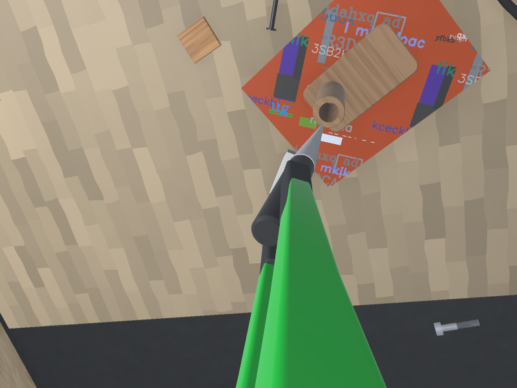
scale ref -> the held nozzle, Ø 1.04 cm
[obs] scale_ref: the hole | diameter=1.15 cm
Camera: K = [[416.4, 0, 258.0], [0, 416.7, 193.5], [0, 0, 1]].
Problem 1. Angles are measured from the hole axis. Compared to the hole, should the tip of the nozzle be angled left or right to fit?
Left.

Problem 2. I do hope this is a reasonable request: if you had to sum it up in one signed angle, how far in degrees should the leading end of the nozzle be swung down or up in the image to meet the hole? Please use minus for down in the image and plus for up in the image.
-2.0°

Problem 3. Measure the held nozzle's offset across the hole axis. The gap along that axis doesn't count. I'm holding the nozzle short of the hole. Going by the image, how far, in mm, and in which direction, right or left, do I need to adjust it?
2.7 mm, right

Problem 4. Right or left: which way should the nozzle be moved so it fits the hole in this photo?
right
